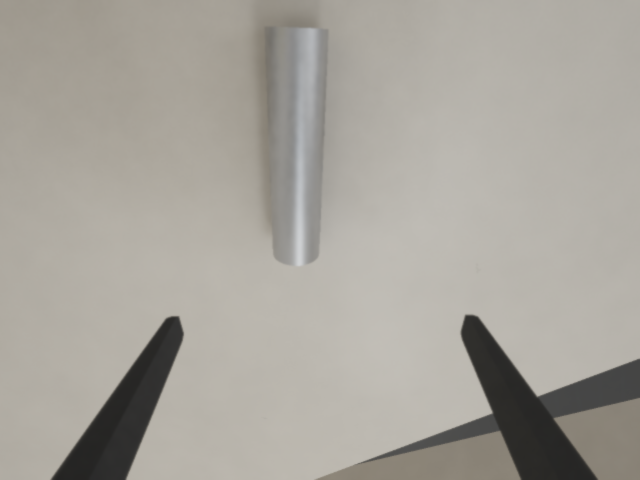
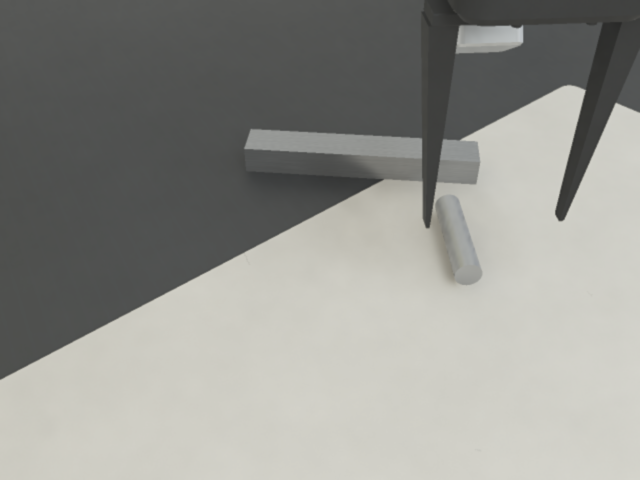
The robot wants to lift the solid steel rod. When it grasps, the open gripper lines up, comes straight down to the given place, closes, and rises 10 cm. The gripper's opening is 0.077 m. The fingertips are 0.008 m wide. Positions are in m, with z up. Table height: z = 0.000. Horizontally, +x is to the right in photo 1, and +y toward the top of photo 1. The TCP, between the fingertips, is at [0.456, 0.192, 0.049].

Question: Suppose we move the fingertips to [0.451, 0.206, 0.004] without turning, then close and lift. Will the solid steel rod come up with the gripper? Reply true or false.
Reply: true

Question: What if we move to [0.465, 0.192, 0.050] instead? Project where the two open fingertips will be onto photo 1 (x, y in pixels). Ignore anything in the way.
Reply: [213, 327] and [496, 325]

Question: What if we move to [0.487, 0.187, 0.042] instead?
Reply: [297, 322] and [556, 320]
